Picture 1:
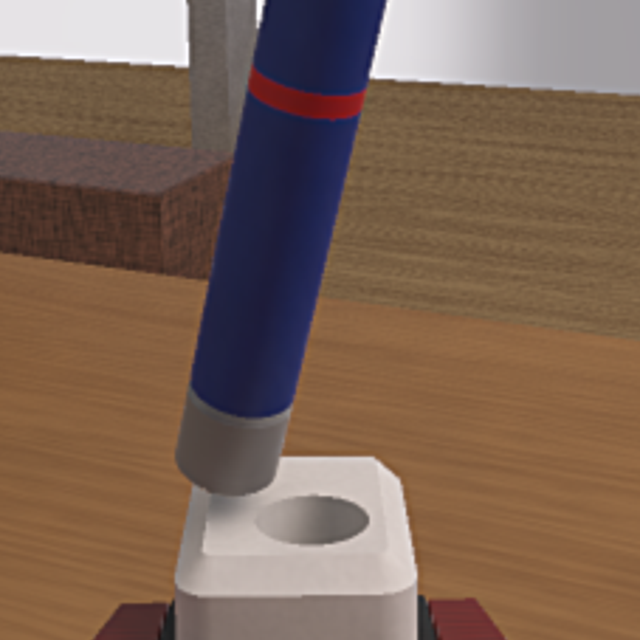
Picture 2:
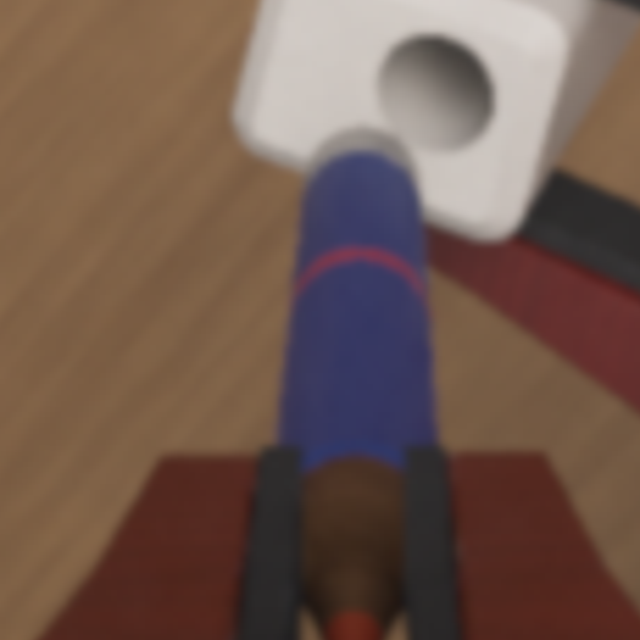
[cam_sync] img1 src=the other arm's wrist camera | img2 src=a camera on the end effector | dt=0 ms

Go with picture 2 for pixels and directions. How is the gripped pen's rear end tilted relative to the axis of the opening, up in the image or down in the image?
Up
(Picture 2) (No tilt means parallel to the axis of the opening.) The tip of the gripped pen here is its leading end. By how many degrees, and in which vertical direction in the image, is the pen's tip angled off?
8° down
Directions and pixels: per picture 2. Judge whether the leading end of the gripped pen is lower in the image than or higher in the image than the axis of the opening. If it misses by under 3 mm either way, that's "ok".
Lower
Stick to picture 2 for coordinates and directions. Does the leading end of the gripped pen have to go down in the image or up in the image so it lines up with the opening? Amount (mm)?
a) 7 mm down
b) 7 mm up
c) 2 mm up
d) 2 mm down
b
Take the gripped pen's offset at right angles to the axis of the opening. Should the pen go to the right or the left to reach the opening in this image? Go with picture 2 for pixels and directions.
The right
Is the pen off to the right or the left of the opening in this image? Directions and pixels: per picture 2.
The left
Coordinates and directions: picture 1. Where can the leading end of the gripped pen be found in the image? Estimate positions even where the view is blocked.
(224, 470)
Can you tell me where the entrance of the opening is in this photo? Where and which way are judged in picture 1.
(312, 519)
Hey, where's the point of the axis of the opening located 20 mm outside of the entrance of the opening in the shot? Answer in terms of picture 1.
(308, 289)
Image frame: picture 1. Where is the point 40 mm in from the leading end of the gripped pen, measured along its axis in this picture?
(316, 41)
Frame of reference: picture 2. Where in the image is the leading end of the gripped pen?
(362, 181)
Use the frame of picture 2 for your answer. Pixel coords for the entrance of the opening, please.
(435, 93)
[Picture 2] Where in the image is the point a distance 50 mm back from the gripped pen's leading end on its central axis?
(358, 395)
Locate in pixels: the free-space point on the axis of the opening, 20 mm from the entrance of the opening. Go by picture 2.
(359, 189)
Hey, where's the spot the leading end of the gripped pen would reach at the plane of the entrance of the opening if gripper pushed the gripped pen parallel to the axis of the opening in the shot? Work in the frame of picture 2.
(373, 167)
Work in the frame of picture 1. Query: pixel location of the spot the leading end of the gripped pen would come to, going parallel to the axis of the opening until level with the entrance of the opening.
(225, 504)
